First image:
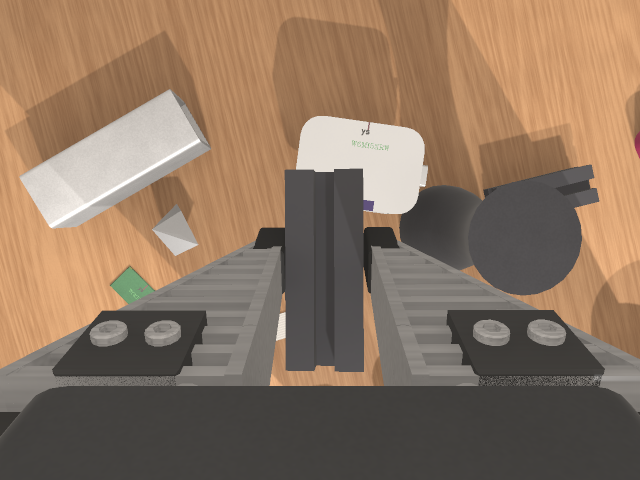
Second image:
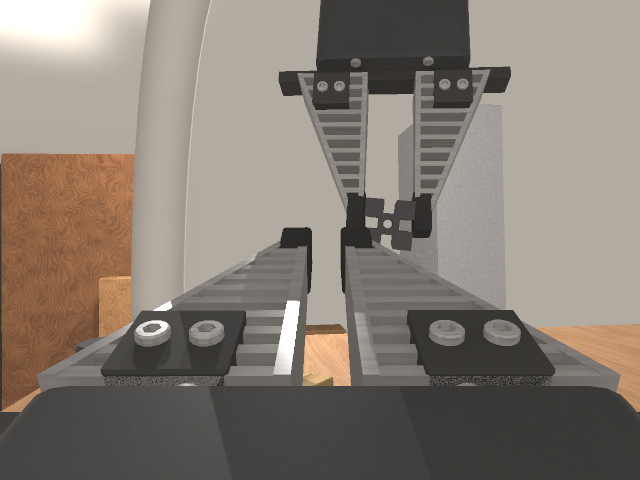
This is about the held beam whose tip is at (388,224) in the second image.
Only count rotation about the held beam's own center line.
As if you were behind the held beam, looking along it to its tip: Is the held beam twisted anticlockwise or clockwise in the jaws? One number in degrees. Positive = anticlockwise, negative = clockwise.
+4
